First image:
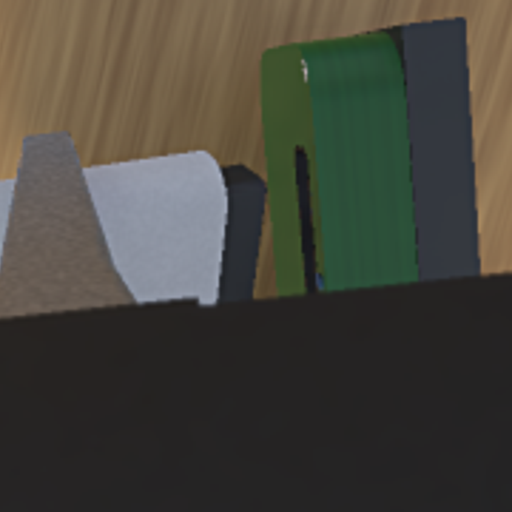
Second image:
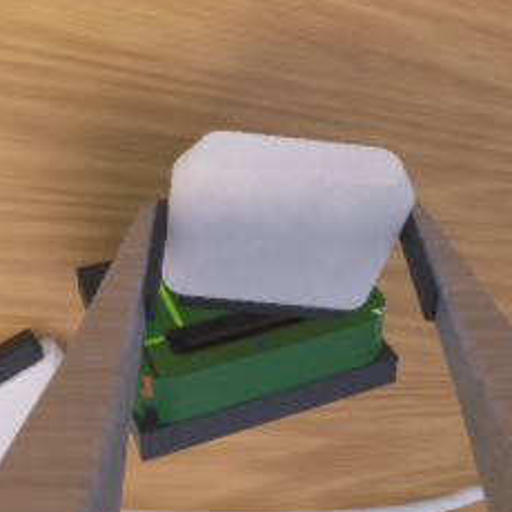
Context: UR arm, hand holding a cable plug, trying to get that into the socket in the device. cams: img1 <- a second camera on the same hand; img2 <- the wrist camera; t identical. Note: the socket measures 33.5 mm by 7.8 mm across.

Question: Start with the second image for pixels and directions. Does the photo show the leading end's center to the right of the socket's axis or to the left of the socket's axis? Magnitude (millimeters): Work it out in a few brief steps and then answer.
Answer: Leading end at (260, 298), socket at (247, 323)
Gap along the axis ≈ 10.4 mm
Pushed straight in, it lands at (260, 339)
Its miss has a component of 13.3 px right
Scale that way ≈ 4.9 px/mm
Offset = 13.3 / 4.9 = 2.7 mm
Final answer: right, 2.7 mm
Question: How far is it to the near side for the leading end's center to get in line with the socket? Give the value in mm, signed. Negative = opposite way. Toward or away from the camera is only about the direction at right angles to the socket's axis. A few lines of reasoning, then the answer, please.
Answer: The second image: leading end at (260, 298), socket at (247, 323)
The first image: leading end at (239, 283), socket at (310, 271)
Let g be the gap along the axis, d the offset away from the second image's camera, and s the offset to the right in the second image
s ≈ 2.7 mm
In the second image it looks 4.8 mm out along the axis: 0.77 g + 0.64 d - 0.01 s = 4.8
In the first image it looks 9.1 mm out along the axis: 0.98 g + 0.16 d - 0.1 s = 9.1
Solving: g = 10.4 mm, d = -4.9 mm
Final answer: -4.9
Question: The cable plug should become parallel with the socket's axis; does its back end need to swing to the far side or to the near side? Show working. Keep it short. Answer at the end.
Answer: If it were straight, the cable plug would be seen about 52° from end-on
It's seen about 32° from end-on
Its back end leans 52 - 32 = 20° to the near side, so its leading end points to the far side
Final answer: far side
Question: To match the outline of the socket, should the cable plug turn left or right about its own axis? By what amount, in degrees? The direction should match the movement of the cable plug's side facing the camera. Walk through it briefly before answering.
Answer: Across its leading end, its midline runs from (176, 290) to (343, 305)
Matched to the socket, that would run from (180, 319) to (335, 278)
So it's rolled about 22° left
Final answer: right, 22°
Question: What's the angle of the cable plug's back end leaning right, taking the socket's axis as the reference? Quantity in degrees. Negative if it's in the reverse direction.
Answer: 8
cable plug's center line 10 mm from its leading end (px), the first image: (172, 296)
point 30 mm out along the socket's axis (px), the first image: (92, 294)
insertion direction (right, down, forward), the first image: [0.99, -0.11, -0.09]
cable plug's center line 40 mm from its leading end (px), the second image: (300, 165)
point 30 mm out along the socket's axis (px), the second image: (246, 198)
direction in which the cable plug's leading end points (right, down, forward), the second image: [-0.13, 0.64, 0.76]
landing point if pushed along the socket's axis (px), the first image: (319, 275)
